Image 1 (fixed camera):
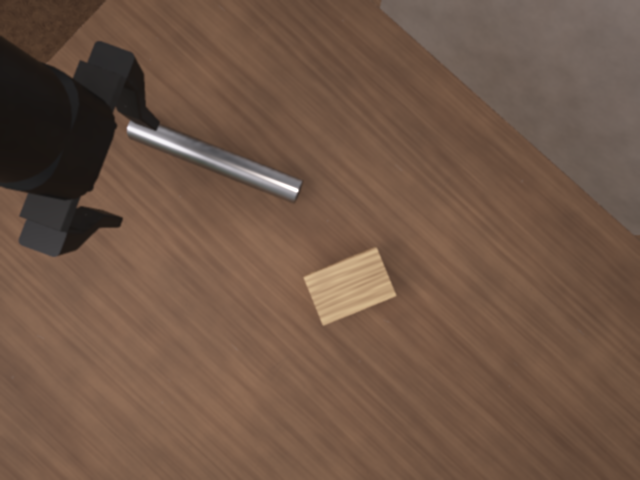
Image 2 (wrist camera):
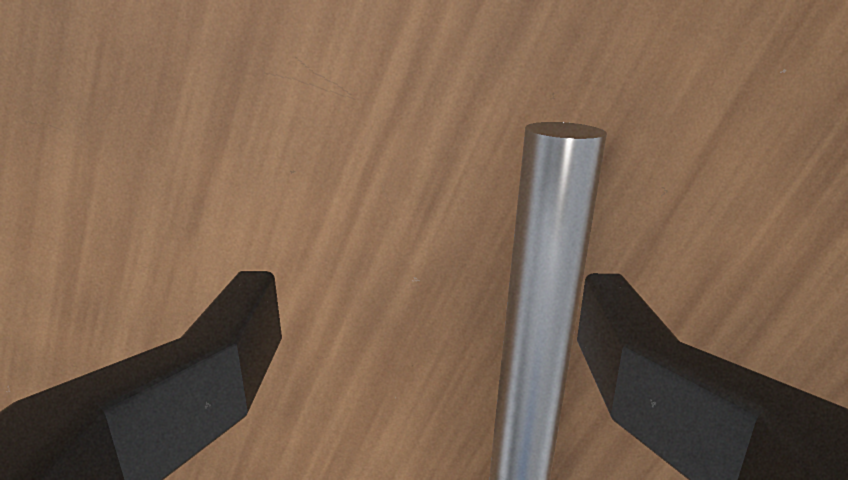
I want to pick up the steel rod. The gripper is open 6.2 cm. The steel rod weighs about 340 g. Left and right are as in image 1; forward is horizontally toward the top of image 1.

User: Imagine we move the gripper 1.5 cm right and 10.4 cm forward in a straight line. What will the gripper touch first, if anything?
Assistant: Nothing
